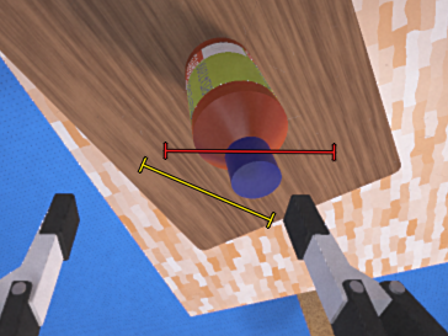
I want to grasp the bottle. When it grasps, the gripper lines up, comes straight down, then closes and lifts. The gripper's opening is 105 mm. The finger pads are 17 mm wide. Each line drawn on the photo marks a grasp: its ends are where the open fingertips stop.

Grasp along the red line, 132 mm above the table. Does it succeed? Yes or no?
Yes
